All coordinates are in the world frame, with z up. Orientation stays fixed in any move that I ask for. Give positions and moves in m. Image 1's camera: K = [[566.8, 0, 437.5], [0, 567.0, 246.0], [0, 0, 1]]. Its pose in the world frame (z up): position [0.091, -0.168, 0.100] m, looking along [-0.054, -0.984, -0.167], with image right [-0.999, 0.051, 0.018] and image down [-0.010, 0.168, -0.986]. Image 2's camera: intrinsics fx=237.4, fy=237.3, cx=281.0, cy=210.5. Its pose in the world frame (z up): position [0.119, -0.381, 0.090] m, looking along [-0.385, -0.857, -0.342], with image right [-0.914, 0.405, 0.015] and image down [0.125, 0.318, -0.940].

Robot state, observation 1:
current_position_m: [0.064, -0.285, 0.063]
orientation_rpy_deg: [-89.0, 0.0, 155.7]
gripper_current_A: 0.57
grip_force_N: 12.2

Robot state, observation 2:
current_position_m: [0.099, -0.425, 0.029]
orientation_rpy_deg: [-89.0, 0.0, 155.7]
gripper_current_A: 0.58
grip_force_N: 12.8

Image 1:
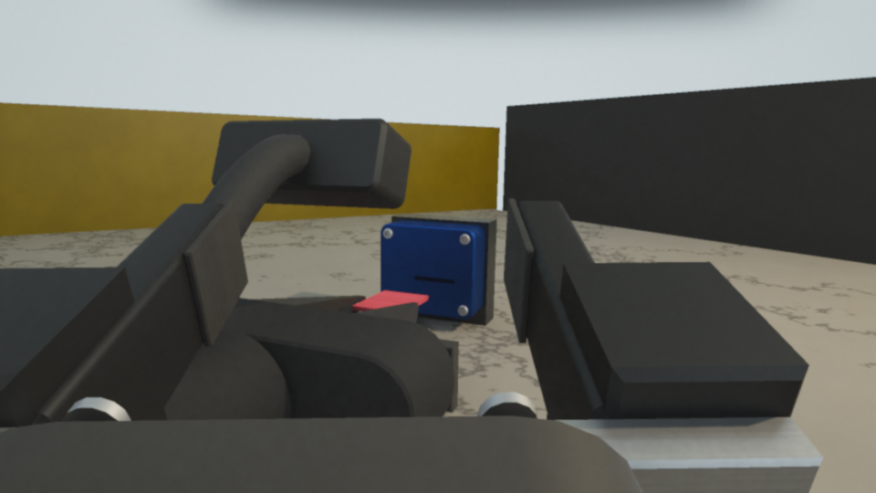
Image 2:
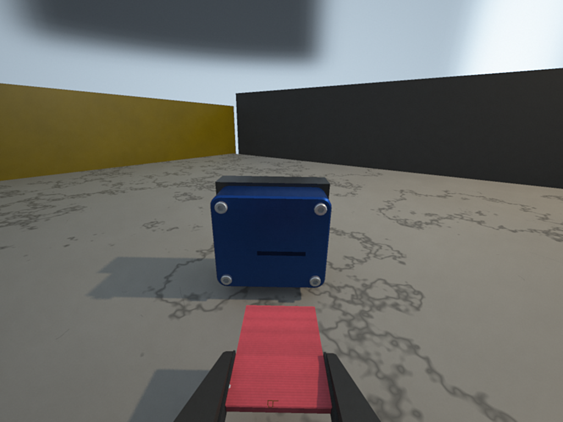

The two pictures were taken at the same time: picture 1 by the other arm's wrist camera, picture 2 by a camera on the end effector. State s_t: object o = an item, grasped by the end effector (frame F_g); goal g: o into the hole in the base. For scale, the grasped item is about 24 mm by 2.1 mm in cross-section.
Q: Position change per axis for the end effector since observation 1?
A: [0.035, -0.140, -0.034]
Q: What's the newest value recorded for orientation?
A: [-89.0, 0.0, 155.7]
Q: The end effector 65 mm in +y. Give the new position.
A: [0.099, -0.360, 0.029]
